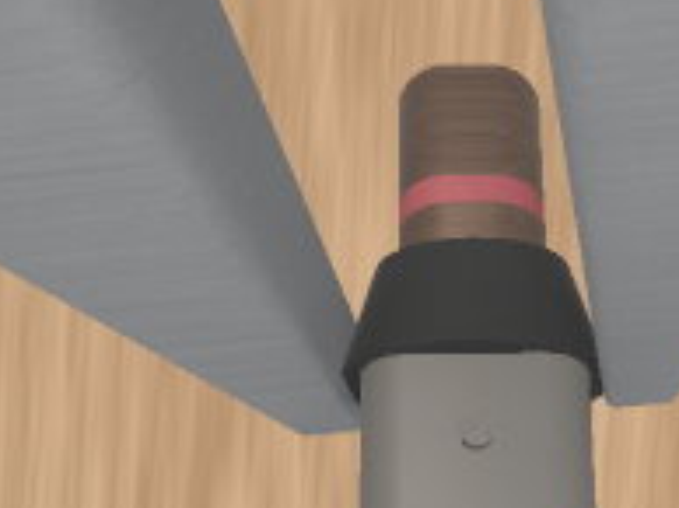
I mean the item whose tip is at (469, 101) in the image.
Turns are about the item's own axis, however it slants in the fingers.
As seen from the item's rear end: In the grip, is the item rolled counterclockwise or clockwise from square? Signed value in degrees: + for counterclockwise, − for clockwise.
-8.9
